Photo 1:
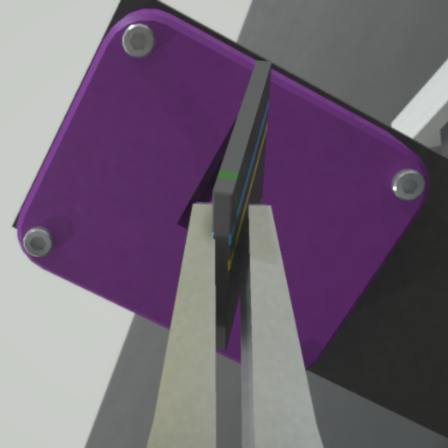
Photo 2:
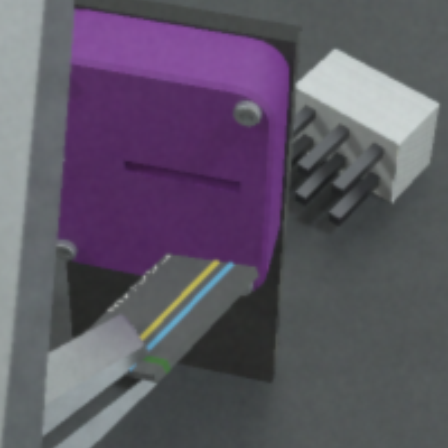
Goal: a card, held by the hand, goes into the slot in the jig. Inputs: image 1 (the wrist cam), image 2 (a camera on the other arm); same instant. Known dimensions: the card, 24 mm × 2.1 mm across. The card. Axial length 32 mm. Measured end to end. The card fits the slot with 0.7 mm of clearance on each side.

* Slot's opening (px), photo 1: (218, 169)
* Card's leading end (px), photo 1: (259, 135)
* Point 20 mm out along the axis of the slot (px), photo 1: (225, 202)
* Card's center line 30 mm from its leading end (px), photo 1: (223, 267)
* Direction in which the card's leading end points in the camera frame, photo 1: [0.25, -0.61, 0.75]
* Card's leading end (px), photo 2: (212, 264)
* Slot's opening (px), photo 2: (182, 177)
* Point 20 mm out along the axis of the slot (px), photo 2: (157, 248)
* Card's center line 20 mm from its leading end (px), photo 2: (149, 327)
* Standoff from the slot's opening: 21.9 mm
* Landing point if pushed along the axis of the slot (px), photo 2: (236, 183)
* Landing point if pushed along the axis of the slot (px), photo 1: (246, 109)
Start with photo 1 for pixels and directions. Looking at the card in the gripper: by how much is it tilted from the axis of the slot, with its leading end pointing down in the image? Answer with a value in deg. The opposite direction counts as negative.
-19
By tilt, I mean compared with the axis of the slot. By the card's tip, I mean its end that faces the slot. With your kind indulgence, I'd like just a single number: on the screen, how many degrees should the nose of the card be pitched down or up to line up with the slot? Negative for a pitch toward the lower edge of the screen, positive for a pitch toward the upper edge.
-19°
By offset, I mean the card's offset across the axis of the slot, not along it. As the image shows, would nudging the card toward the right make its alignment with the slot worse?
Yes
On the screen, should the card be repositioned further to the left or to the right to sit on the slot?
It should be repositioned further to the left.
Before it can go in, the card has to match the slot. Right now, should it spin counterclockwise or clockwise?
clockwise
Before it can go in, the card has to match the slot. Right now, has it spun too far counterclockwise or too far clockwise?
counterclockwise
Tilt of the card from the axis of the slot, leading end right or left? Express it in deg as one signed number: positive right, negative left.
13
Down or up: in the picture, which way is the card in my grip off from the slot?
up
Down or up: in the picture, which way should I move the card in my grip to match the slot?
down
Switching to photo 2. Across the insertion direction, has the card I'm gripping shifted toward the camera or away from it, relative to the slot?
It has shifted toward the camera.
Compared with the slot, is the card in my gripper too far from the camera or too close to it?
It's too close to the camera.
